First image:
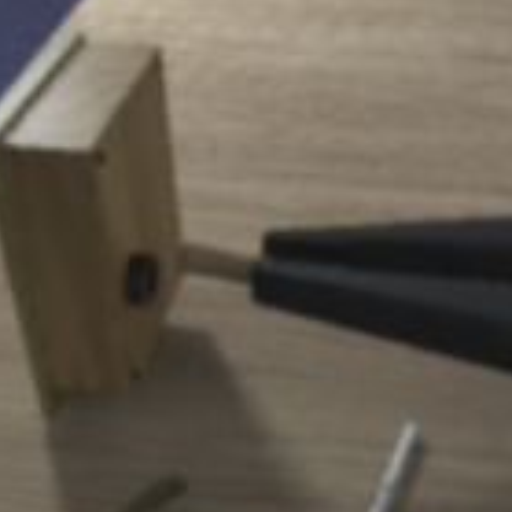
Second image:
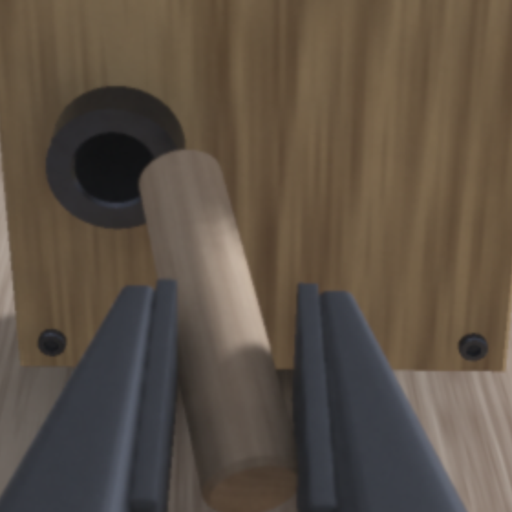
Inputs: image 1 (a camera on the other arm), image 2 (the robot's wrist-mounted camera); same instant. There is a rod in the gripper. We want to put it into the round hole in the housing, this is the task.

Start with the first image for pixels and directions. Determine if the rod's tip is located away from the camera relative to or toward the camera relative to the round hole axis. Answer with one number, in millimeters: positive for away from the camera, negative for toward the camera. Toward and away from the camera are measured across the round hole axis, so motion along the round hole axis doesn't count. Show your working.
The first image: tip at [181, 256], round hole at [151, 280]
The second image: tip at [179, 175], round hole at [114, 170]
Let g be the gap along the axis, d the offset away from the first image's camera, and s the offset downward in the first image
s ≈ -9.0 mm
In the first image it looks 9.3 mm out along the axis: 0.96 g + 0.29 d = 9.3
In the second image it looks 8.4 mm across the axis (right is positive): 0.91 d - 0.42 s = 8.4
Solving: g = 8.2 mm, d = 5.1 mm
Final answer: +5.1
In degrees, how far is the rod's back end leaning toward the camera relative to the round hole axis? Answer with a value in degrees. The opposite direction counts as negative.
-20
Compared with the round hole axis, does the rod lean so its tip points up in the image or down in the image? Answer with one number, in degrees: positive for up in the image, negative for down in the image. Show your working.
Tip at [181, 256]
20 mm back along its center line: [238, 267]
If it were straight, that would be at [238, 262]
The difference has a component of 5.3 px down in the image
At about 2.91 px/mm, that's 5.3 / 2.91 = 1.8 mm
Its back end leans asin(1.8 / 20) = 5° that way, so its tip points up in the image
Final answer: +5
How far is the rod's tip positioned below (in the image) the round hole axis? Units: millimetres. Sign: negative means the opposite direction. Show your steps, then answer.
Tip at [181, 256], round hole at [151, 280]
Gap along the axis ≈ 8.2 mm
Pushed straight in, it lands at [158, 254]
Its miss has a component of 26.4 px up in the image
Scale that way ≈ 2.92 px/mm
Offset = 26.4 / 2.92 = 9.0 mm
Final answer: -9.0
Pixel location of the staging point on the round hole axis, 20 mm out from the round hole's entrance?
[209, 286]
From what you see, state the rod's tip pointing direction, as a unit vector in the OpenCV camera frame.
[-0.96, -0.18, -0.22]
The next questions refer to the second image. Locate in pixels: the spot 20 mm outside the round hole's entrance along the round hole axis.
[96, 254]
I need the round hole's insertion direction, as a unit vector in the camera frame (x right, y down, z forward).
[0.04, -0.39, 0.92]
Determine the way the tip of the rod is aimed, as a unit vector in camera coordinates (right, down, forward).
[-0.19, -0.63, 0.76]
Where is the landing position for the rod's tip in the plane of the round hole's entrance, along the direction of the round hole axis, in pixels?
[183, 144]
